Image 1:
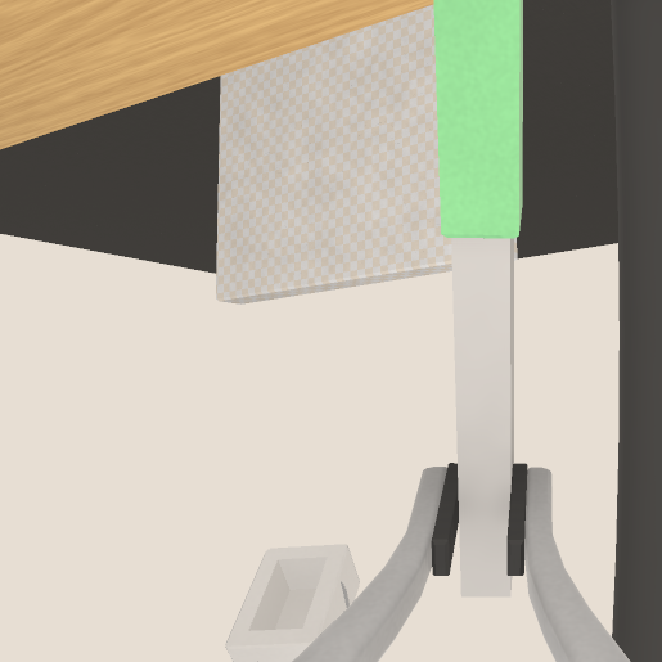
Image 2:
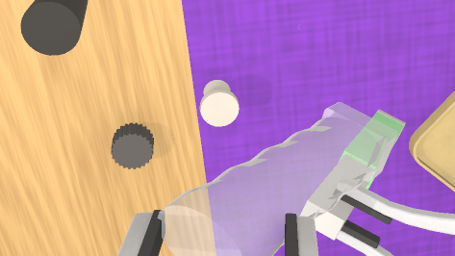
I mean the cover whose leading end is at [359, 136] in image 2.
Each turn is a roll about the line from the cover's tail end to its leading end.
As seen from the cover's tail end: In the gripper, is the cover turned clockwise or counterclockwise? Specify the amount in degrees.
clockwise, 17°
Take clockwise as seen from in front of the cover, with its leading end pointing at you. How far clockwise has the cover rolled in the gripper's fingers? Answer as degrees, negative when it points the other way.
-17
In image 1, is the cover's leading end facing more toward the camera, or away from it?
toward
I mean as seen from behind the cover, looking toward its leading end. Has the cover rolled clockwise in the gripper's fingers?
yes
